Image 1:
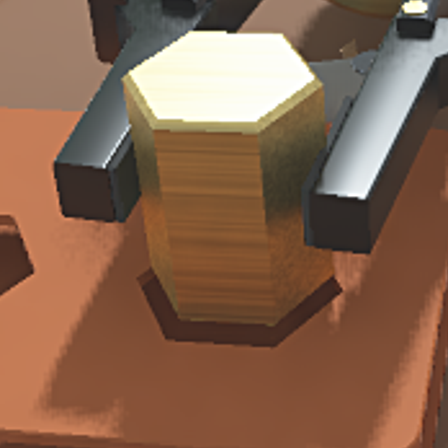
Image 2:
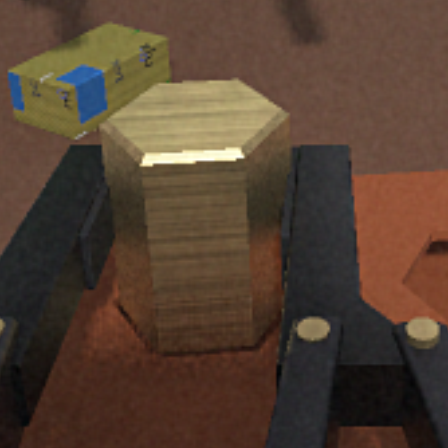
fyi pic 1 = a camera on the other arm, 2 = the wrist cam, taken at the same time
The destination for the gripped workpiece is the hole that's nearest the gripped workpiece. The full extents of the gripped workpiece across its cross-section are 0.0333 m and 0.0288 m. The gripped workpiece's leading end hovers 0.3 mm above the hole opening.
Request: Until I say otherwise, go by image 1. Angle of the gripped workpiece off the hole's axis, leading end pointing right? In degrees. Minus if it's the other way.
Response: 0

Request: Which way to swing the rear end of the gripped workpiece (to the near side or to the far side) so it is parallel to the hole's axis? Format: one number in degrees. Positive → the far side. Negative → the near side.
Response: 1
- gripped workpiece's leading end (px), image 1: (242,274)
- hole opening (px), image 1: (239,284)
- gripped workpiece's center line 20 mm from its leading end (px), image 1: (232,182)
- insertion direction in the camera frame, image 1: [0.04, 0.76, 0.65]
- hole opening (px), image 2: (210,295)
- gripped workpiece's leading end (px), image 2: (209,302)
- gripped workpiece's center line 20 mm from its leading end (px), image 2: (202,214)
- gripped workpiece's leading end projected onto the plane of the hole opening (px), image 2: (209,303)
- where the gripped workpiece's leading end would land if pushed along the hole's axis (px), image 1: (242,275)
